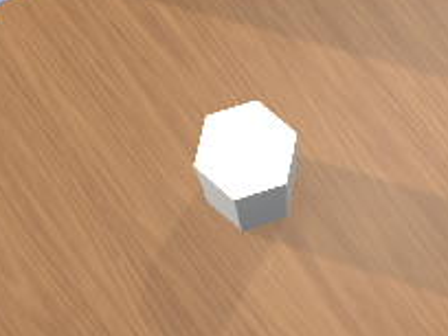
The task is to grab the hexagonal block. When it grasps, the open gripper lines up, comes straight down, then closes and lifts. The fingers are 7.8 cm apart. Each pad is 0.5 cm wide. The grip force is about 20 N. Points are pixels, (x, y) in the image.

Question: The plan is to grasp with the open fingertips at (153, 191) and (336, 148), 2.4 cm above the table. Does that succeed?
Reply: Yes.
